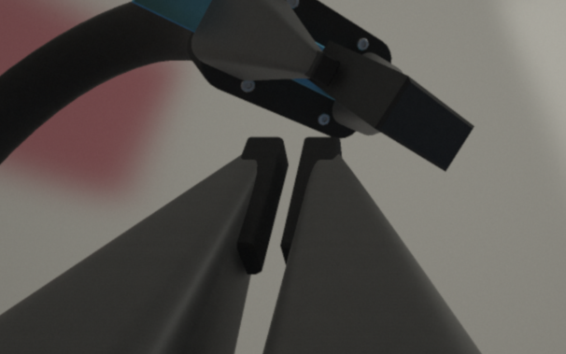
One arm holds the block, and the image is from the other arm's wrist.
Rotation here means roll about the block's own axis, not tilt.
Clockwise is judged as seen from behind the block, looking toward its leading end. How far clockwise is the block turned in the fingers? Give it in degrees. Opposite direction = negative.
-5.2
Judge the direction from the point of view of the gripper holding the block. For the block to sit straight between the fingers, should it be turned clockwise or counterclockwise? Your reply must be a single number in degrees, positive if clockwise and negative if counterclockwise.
5.2
